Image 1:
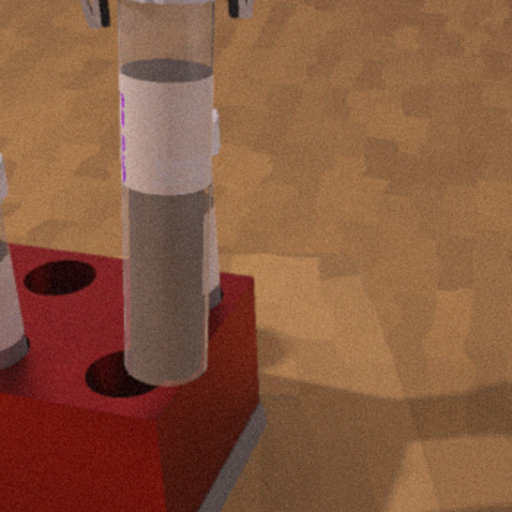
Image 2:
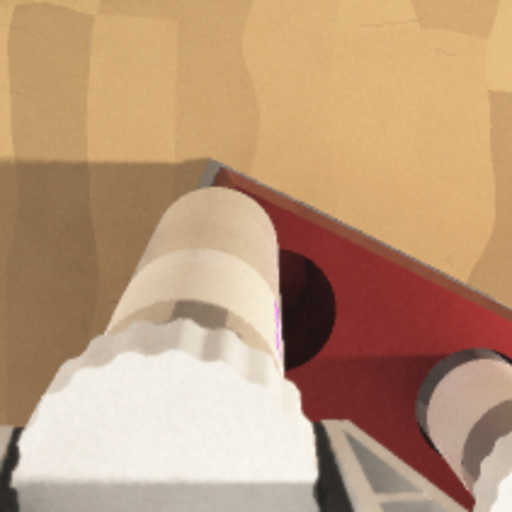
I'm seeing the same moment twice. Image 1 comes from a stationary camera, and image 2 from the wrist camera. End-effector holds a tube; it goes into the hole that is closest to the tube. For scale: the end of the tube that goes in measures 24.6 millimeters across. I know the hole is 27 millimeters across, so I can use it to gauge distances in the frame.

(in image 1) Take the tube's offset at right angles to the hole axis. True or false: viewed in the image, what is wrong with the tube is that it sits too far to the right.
True

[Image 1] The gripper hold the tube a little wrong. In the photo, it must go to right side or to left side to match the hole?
Left side

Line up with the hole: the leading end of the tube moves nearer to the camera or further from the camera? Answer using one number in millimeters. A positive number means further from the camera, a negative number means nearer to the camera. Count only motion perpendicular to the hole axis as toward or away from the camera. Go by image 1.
+15.8

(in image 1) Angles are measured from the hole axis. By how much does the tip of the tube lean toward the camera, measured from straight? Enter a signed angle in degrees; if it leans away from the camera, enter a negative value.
4°

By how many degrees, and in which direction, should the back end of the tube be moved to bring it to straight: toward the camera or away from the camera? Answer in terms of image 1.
4°, toward the camera
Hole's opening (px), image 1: [126, 373]
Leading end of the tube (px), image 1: [166, 367]
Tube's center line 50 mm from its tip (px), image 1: [166, 212]
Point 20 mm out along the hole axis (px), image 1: [120, 320]
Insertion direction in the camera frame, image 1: [0.03, 0.84, 0.55]
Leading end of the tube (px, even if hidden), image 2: [215, 247]
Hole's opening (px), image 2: [273, 311]
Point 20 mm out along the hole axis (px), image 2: [283, 331]
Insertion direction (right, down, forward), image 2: [-0.07, -0.26, 0.96]
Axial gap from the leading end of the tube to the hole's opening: 11.3 mm
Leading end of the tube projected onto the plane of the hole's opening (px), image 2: [213, 239]
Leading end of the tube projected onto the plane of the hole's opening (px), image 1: [169, 397]
